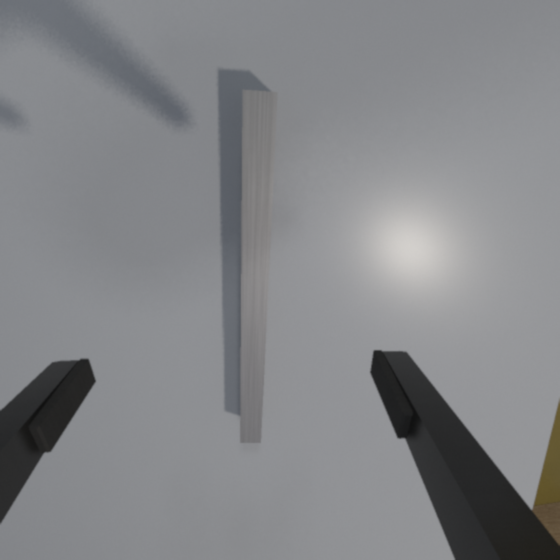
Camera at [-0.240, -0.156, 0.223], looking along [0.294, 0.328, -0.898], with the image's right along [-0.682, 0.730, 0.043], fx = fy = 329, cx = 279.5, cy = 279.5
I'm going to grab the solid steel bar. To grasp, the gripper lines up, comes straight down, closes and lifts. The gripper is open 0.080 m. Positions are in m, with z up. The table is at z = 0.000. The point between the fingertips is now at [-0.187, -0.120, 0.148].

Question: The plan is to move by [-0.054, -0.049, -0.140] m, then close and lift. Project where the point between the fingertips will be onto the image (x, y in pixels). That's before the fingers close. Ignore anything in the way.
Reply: [249, 101]

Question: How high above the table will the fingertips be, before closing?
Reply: 0.008 m

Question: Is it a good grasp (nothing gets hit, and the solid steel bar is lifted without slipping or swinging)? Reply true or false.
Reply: false
